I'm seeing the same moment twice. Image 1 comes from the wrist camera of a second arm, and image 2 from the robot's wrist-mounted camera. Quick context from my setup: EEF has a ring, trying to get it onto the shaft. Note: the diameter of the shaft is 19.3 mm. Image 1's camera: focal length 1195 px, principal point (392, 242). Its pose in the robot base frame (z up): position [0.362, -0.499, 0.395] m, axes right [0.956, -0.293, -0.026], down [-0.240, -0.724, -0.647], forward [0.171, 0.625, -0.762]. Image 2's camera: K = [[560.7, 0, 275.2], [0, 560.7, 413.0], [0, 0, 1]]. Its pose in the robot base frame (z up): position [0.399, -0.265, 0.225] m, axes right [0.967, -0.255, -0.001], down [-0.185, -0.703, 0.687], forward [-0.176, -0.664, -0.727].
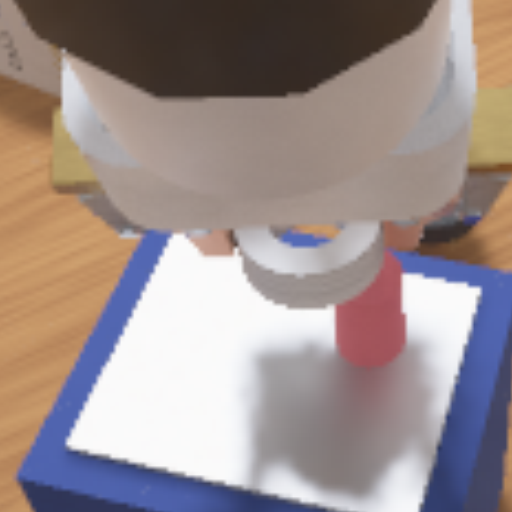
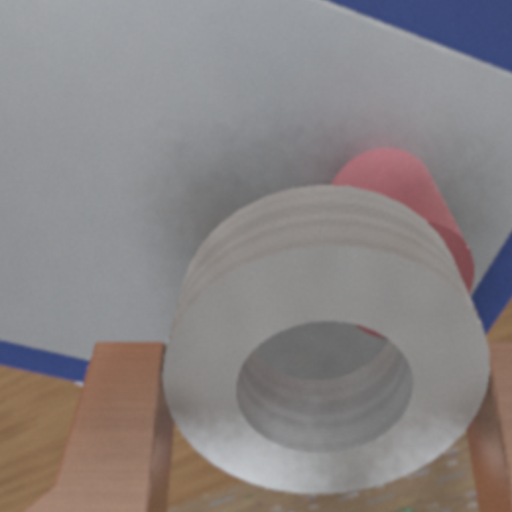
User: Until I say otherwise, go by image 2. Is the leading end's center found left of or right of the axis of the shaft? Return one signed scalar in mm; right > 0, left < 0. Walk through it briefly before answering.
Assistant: Leading end at (318, 322), shaft at (405, 284)
Gap along the axis ≈ 9.8 mm
Pushed straight on, it lands at (315, 283)
Its miss has a component of 88.8 px left
Scale that way ≈ 7.07 px/mm
Offset = 88.8 / 7.07 = 12.6 mm
Answer: -12.6
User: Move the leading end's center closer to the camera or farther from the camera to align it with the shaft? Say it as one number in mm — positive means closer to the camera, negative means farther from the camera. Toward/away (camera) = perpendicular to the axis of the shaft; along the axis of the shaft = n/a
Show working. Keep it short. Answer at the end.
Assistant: Image 2: leading end at (318, 322), shaft at (405, 284)
Image 1: leading end at (312, 252), shaft at (366, 275)
Let g be the gap along the axis, d the offset away from image 2's camera, and s the offset to the right in image 2
s ≈ -12.6 mm
In image 2 it looks 0.7 mm out along the axis: 0.54 g + 0.83 d + 0.11 s = 0.7
In image 1 it looks 6.6 mm out along the axis: 0.63 g - 0.75 d + 0.2 s = 6.6
Solving: g = 9.8 mm, d = -3.9 mm
Answer: -3.9
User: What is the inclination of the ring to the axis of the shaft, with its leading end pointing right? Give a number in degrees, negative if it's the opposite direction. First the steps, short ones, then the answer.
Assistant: Leading end at (318, 322)
10 mm back along its center line: (322, 371)
If it were straight, that would be at (323, 370)
The difference has a component of 1.4 px left
At about 8.44 px/mm, that's 1.4 / 8.44 = 0.2 mm
Its rear end leans asin(0.2 / 10) = 1° that way, so its leading end points right
Answer: +1
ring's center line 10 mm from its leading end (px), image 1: (309, 227)
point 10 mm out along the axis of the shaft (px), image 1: (364, 250)
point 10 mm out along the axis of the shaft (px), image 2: (418, 324)
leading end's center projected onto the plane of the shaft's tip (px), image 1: (315, 277)
